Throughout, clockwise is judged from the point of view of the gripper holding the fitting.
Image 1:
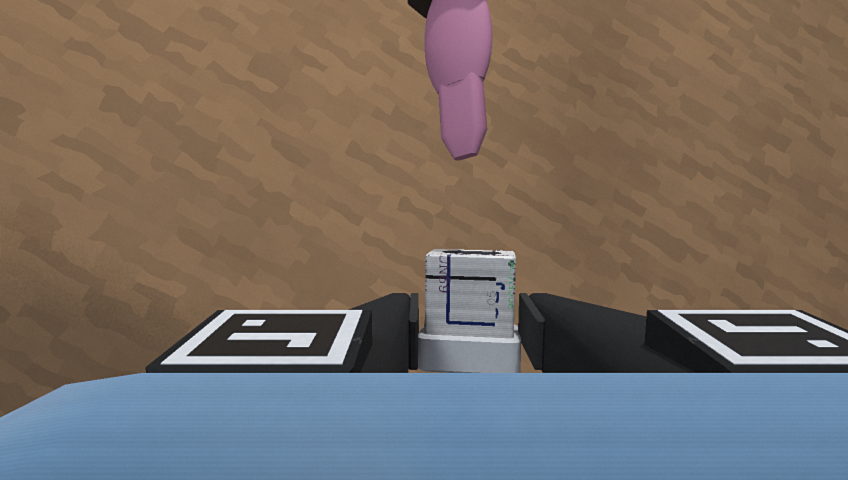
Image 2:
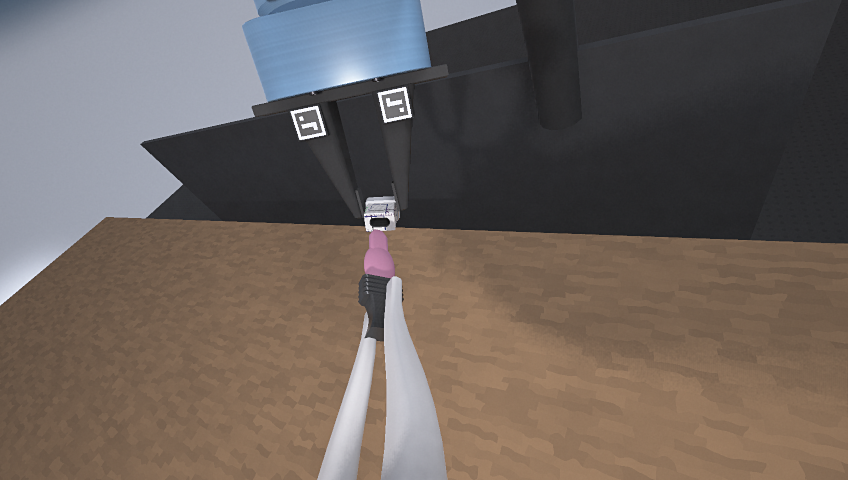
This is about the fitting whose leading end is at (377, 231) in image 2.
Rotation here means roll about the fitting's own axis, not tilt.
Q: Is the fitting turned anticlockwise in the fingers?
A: Yes
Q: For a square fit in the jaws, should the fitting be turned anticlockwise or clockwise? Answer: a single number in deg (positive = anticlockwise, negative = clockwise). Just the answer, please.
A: -12
